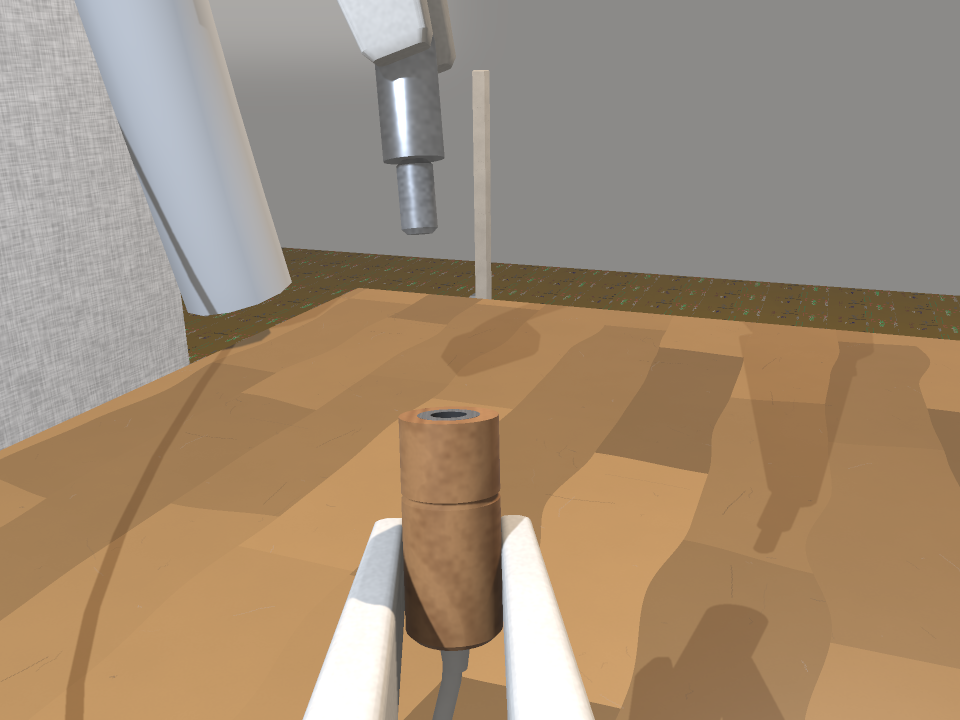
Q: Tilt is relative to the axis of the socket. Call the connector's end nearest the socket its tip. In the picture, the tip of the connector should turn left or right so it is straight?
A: left
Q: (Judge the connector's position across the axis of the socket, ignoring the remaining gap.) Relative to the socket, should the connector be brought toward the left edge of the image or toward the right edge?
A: It should be brought toward the right edge.
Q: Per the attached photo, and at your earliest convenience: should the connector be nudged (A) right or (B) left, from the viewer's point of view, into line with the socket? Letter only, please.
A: A
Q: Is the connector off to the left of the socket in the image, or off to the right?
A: It's off to the left.
